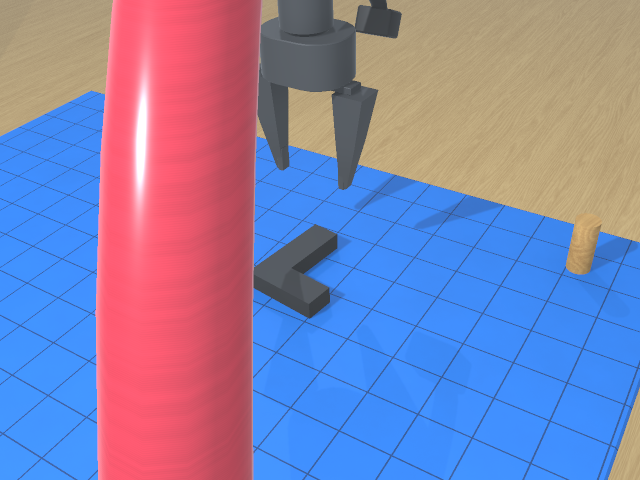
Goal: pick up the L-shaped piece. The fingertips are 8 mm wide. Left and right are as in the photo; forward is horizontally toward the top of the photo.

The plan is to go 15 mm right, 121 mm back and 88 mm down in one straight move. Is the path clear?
No
